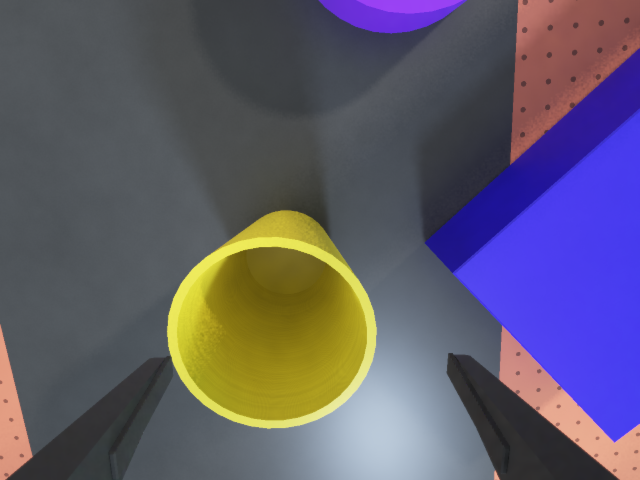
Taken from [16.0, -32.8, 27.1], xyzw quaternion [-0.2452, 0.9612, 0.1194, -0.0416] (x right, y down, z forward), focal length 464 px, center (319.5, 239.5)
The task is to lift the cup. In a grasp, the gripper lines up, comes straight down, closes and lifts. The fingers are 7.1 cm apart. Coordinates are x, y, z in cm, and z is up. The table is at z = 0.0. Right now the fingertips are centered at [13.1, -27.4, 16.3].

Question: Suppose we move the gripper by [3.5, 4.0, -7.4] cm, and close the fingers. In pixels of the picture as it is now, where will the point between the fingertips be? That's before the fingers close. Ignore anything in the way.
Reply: [191, 313]

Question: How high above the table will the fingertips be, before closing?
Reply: 8.9 cm

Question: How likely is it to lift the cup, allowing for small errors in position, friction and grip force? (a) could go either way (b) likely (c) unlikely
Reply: b
